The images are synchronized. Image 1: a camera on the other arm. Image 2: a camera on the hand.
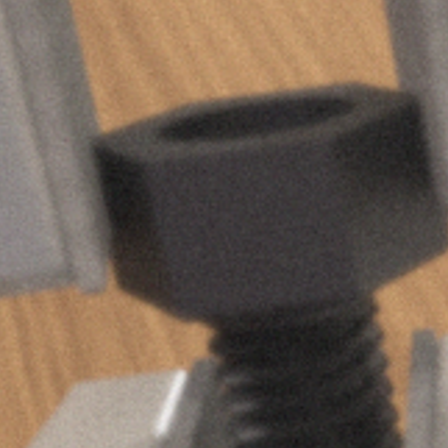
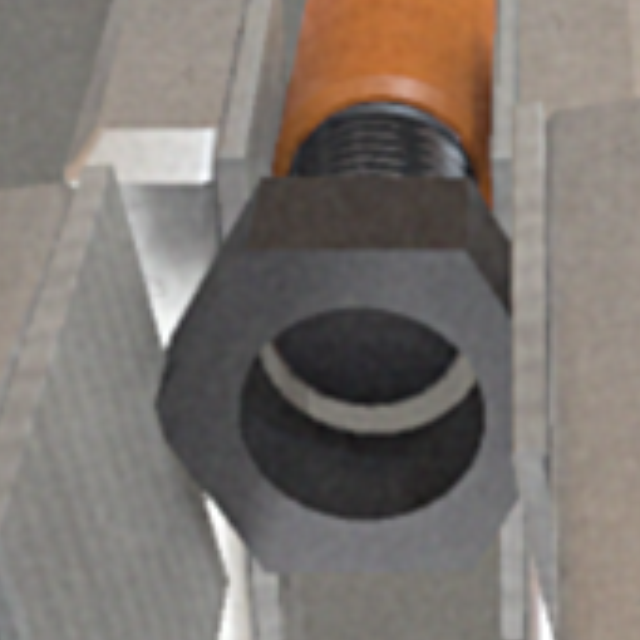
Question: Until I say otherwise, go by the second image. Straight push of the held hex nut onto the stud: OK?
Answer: Yes. It's lined up and straight, so push it straight on.

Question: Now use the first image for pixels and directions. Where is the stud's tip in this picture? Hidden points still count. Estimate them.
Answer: [286, 290]

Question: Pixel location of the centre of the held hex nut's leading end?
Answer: [287, 273]

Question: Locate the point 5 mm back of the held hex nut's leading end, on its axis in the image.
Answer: [264, 160]

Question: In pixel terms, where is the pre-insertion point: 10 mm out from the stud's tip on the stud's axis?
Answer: [240, 61]

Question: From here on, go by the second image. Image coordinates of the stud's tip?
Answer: [368, 320]

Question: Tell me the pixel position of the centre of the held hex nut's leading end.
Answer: [373, 331]

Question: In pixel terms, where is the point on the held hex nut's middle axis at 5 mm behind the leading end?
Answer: [365, 392]

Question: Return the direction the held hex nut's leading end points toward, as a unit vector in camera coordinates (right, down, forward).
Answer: [-0.13, -0.47, 0.87]

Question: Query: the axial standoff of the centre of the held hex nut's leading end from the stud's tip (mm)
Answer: 0.8

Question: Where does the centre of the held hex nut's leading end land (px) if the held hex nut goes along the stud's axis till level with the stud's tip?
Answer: [374, 322]

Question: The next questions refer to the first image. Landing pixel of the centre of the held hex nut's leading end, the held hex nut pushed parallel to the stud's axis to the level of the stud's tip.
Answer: [291, 290]
